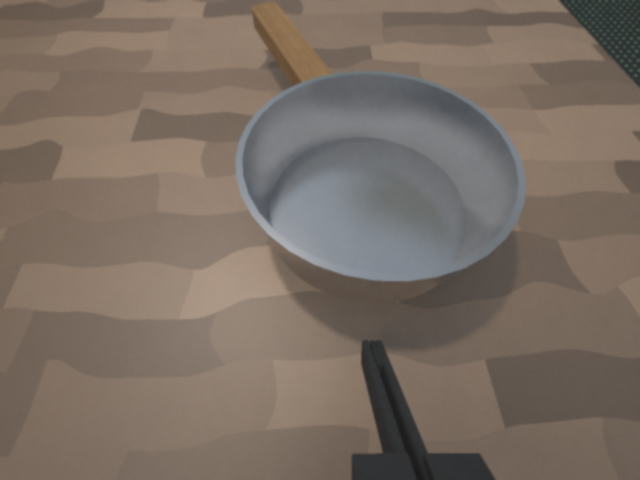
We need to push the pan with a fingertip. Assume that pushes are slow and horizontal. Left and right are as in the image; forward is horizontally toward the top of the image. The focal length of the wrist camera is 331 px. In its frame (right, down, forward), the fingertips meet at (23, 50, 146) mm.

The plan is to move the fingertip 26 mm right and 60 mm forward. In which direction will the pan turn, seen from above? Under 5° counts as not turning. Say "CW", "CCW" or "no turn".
CCW
